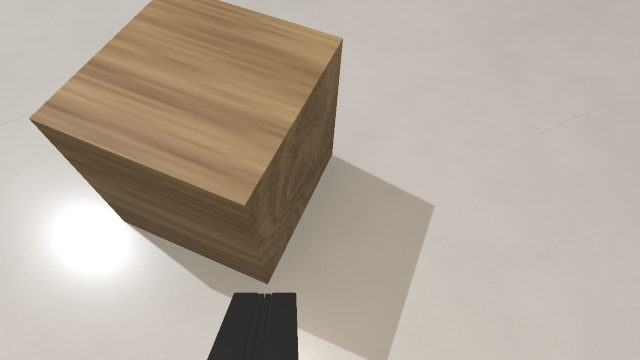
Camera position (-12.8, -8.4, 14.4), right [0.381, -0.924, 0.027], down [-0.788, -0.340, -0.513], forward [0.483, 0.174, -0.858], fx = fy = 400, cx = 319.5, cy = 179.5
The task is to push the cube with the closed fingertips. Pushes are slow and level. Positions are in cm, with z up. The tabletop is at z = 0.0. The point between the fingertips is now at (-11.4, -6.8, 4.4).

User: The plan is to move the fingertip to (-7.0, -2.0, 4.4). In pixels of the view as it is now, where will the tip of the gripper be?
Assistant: (193, 128)

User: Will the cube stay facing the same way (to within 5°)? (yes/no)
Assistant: yes

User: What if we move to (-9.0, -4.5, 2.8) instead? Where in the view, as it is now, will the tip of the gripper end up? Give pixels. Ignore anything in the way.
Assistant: (239, 230)

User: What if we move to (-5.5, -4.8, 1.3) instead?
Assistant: (294, 173)

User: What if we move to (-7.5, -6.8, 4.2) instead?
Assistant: (326, 198)
